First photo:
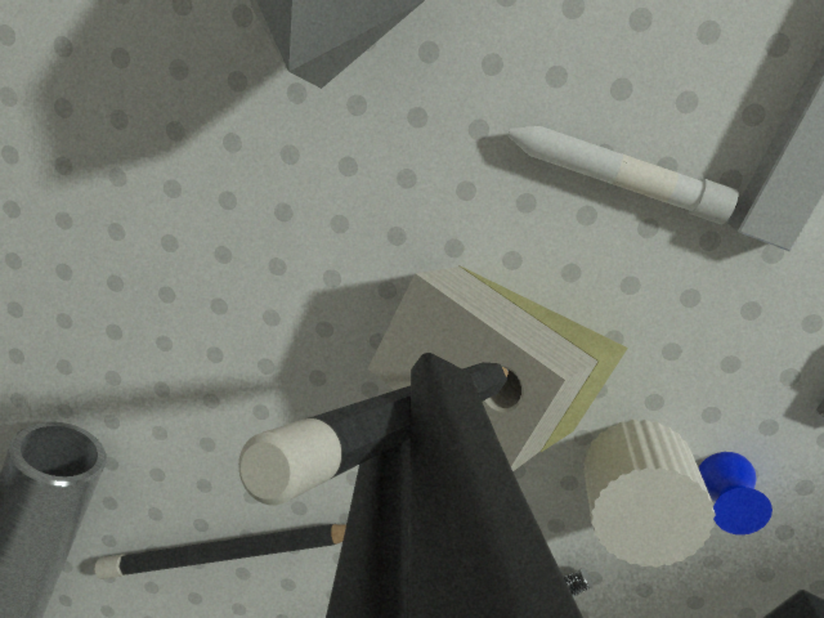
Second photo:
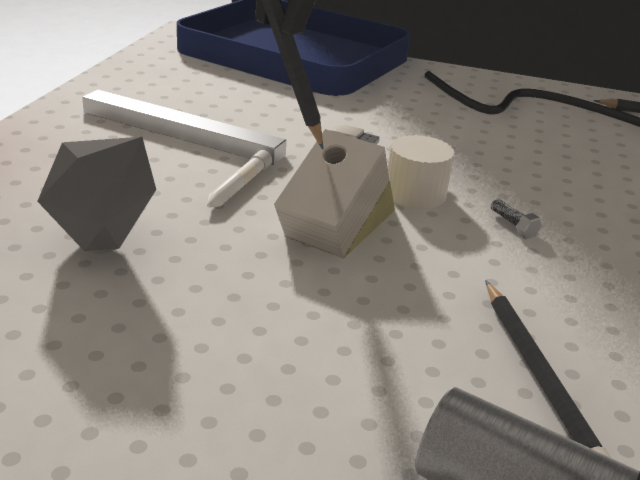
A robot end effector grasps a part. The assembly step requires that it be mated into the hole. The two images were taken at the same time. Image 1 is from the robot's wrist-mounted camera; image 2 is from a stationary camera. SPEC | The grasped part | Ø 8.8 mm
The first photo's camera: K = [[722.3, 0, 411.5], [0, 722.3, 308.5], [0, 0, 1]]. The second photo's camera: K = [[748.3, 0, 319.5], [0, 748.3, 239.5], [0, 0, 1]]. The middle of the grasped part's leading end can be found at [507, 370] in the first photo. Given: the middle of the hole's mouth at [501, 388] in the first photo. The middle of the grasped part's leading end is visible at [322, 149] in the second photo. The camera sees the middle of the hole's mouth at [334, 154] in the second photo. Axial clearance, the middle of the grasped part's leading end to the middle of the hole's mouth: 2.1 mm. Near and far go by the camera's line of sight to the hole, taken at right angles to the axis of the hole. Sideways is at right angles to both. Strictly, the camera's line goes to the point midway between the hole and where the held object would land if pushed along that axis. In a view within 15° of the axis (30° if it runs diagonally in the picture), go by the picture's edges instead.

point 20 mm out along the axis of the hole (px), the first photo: [469, 404]
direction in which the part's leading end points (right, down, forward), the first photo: [0.35, -0.01, 0.94]
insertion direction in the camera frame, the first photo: [0.53, -0.12, 0.84]
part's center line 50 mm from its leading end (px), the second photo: [295, 68]
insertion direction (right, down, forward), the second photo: [0.16, 0.56, 0.81]
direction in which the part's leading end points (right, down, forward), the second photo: [0.27, 0.69, 0.67]
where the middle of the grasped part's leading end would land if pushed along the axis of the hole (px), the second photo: [323, 151]
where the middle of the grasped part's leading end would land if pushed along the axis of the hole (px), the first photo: [510, 369]

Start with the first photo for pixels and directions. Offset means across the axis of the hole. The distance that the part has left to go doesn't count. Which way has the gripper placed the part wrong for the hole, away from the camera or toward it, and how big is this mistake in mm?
Toward the camera, 5 mm.

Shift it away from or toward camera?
Away

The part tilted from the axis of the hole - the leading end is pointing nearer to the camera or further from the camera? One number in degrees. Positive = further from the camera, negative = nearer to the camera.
13

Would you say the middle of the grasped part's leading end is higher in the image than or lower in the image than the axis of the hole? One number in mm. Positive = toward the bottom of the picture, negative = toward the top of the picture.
-4

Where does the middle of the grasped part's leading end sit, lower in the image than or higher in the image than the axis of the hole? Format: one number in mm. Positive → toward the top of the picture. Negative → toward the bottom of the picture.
4
